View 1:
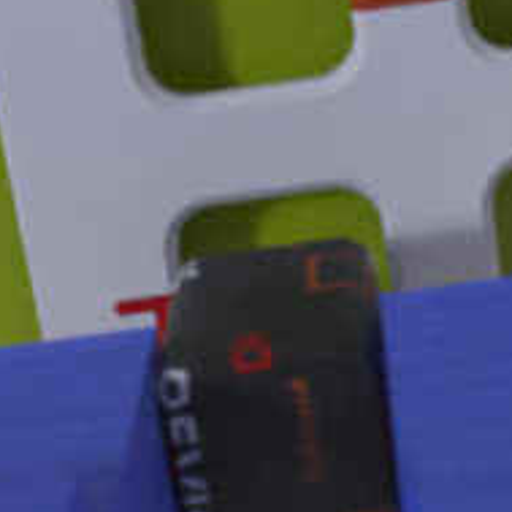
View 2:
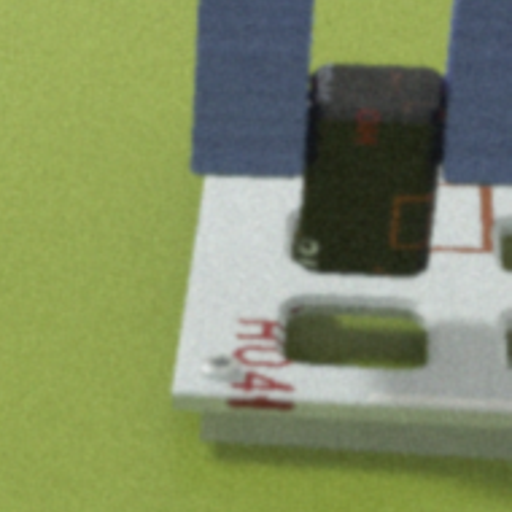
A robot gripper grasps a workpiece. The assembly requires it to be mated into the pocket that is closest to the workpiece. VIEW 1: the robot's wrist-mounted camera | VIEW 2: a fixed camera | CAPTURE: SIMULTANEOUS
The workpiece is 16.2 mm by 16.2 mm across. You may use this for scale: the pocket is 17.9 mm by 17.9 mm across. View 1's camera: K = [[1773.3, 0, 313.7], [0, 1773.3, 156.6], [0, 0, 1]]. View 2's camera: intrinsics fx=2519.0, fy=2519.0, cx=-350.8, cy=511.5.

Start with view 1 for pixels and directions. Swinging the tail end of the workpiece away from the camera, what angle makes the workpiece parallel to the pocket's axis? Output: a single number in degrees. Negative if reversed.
0
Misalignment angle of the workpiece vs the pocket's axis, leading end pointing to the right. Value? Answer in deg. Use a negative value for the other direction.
-1
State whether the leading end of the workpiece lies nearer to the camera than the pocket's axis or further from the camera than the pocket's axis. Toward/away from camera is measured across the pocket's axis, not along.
nearer
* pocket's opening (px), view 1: (288, 297)
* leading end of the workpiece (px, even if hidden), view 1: (284, 336)
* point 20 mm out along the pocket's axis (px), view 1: (285, 394)
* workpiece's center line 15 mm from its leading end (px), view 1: (284, 416)
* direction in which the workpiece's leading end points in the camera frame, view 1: [-0.01, -0.29, 0.96]
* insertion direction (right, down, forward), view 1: [0.00, -0.29, 0.96]
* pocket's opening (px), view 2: (356, 330)
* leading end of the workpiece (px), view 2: (362, 251)
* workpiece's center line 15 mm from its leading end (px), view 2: (372, 141)
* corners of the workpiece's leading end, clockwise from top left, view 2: (306, 223), (420, 229), (420, 279), (302, 273)
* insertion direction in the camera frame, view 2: [0.07, 0.85, 0.53]
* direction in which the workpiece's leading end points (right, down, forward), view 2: [0.06, 0.85, 0.53]
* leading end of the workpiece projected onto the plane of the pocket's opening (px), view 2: (355, 327)
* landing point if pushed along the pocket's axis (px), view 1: (286, 287)
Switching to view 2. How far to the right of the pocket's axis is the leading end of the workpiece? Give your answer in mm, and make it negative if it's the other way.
0
